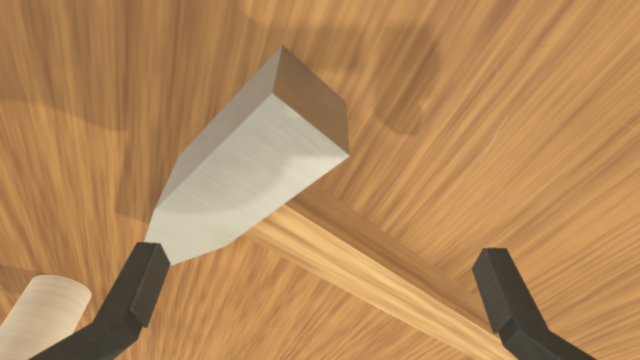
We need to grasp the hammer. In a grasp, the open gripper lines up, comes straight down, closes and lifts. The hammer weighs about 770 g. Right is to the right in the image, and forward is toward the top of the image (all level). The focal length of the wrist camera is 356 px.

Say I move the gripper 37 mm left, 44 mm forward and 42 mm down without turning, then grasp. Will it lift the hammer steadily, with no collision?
No.
